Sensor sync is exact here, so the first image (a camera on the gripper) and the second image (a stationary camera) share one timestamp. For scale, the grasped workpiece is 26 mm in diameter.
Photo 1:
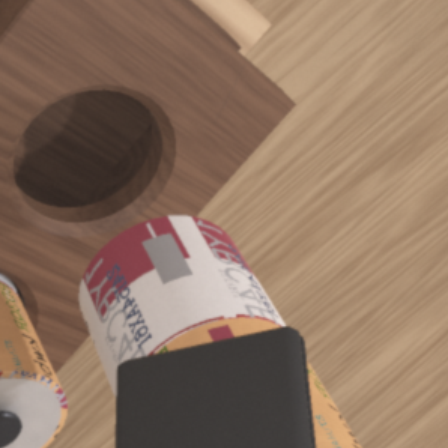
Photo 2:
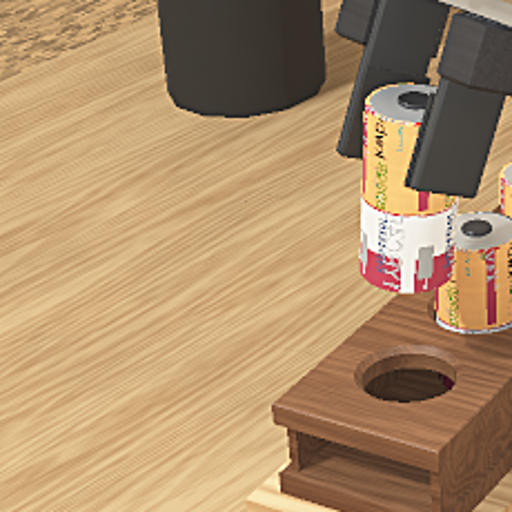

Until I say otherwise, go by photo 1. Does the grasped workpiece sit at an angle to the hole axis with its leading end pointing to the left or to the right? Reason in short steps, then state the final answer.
Leading end at (161, 283)
10 mm back along its center line: (182, 324)
If it were straight, that would be at (187, 325)
The difference has a component of 4.3 px to the left
At about 6.75 px/mm, that's 4.3 / 6.75 = 0.6 mm
Its tail end leans asin(0.6 / 10) = 3° that way, so its leading end points to the right
Answer: right
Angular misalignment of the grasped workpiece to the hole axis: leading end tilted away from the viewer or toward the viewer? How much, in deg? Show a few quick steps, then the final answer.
Leading end at (161, 283)
10 mm back along its center line: (182, 324)
If it were straight, that would be at (187, 325)
The difference has a component of 2.8 px toward the viewer
At about 4.36 px/mm, that's 2.8 / 4.36 = 0.6 mm
Its tail end leans asin(0.6 / 10) = 3° that way, so its leading end points away from the viewer
Answer: away, 3°
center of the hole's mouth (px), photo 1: (94, 165)
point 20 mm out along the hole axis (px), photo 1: (136, 231)
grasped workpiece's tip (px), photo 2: (406, 270)
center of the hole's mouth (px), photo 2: (408, 372)
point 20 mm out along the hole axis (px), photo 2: (405, 312)
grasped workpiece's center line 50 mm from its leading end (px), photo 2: (414, 102)
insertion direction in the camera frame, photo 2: [0.08, 0.81, 0.57]
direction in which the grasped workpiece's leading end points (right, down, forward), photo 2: [-0.01, 0.81, 0.59]
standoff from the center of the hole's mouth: 33.0 mm
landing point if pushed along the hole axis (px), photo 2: (411, 371)
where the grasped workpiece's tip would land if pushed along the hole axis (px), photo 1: (89, 168)
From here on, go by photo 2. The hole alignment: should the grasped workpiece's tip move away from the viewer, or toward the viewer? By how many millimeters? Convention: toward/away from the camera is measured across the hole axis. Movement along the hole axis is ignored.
toward, 0.6 mm
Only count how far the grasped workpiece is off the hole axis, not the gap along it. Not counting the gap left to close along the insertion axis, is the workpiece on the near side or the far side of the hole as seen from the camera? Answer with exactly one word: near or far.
far
